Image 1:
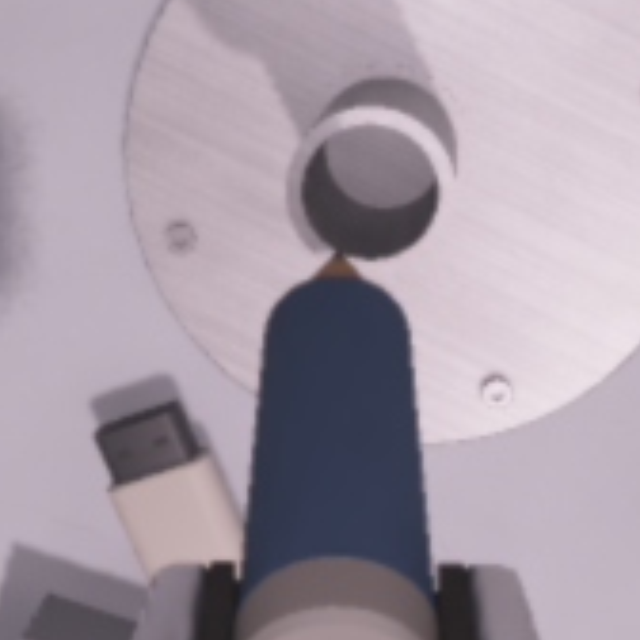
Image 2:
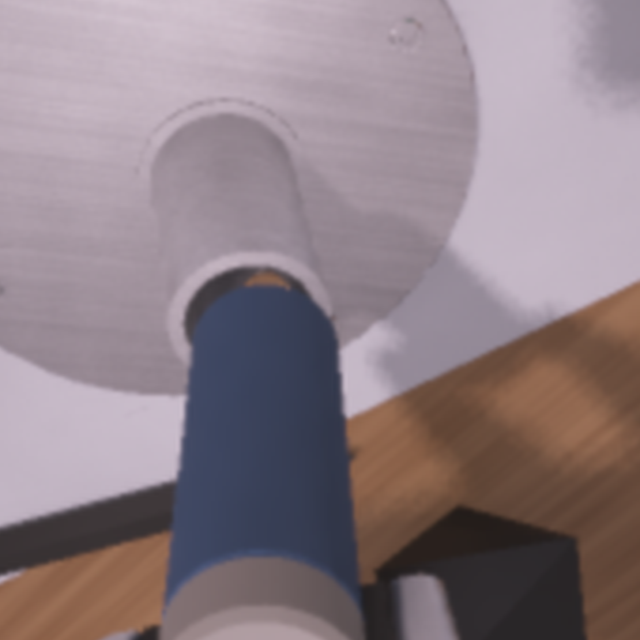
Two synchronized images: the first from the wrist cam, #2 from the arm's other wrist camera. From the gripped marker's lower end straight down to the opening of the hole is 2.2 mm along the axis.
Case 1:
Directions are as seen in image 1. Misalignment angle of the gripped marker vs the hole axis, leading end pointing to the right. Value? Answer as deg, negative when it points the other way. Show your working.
Leading end at (337, 258)
50 mm back along its center line: (336, 450)
If it were straight, that would be at (299, 362)
The difference has a component of 36.1 px to the right
At about 9.36 px/mm, that's 36.1 / 9.36 = 3.9 mm
Its tail end leans asin(3.9 / 50) = 4° that way, so its leading end points to the left
Answer: -4

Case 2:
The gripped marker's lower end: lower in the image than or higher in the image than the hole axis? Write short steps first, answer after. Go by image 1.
Leading end at (337, 258), hole at (370, 193)
Gap along the axis ≈ 2.2 mm
Pushed straight in, it lands at (338, 254)
Its miss has a component of 62.2 px toward the bottom of the picture
Scale that way ≈ 7.12 px/mm
Offset = 62.2 / 7.12 = 8.7 mm
Answer: Lower

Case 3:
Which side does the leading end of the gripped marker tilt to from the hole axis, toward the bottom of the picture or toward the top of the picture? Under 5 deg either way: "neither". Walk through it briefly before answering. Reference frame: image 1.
Leading end at (337, 258)
50 mm back along its center line: (336, 450)
If it were straight, that would be at (299, 362)
The difference has a component of 91.1 px toward the bottom of the picture
At about 8.86 px/mm, that's 91.1 / 8.86 = 10.3 mm
Its tail end leans asin(10.3 / 50) = 12° that way, so its leading end points toward the top of the picture
Answer: Up

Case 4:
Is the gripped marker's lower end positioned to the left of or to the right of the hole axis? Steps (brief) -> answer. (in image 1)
Leading end at (337, 258), hole at (370, 193)
Gap along the axis ≈ 2.2 mm
Pushed straight in, it lands at (338, 254)
Its miss has a component of 30.8 px to the left
Scale that way ≈ 7.25 px/mm
Offset = 30.8 / 7.25 = 4.2 mm
Answer: Left

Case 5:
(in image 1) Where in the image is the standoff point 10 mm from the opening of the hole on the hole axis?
(365, 206)

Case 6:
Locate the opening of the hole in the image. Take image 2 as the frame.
(249, 320)

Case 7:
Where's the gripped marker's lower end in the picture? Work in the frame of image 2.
(266, 272)

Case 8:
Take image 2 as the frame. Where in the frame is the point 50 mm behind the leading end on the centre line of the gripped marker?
(264, 458)

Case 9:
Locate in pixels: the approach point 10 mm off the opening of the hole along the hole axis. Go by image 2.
(258, 363)

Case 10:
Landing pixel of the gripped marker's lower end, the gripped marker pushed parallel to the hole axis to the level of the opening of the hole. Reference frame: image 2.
(264, 263)

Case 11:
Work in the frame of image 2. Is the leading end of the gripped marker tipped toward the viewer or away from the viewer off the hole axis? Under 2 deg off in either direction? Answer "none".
Away
